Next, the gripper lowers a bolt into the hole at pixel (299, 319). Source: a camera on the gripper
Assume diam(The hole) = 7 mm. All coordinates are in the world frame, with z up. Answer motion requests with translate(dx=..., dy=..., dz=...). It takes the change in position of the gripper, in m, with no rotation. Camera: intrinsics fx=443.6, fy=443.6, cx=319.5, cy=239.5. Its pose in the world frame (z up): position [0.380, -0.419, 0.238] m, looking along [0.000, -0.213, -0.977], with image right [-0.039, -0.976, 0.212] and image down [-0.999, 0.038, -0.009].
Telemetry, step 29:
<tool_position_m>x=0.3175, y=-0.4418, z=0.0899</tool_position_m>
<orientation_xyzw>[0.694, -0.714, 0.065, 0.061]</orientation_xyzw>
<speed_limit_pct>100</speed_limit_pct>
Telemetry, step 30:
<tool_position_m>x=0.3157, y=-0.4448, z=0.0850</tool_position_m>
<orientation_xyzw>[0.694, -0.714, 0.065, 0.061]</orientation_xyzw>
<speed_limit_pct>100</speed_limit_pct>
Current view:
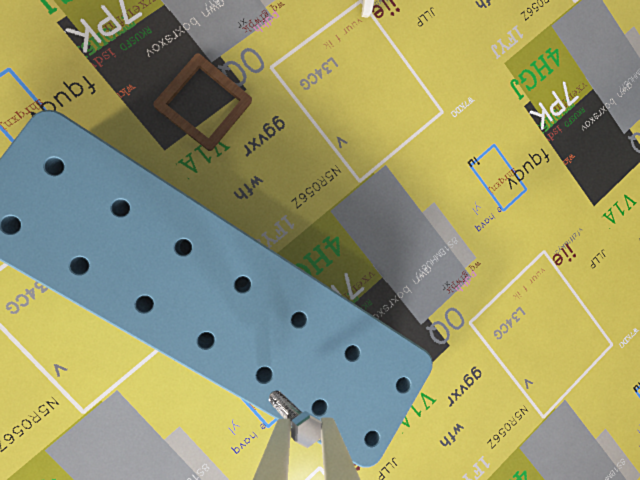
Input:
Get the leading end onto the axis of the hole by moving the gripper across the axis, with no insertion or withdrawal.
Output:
translate(dx=0.0280, dy=-0.0130, dz=0.0000)

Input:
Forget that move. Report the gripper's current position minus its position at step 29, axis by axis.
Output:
x=-0.0018, y=-0.0030, z=-0.0049

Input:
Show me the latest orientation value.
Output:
[0.694, -0.714, 0.065, 0.061]
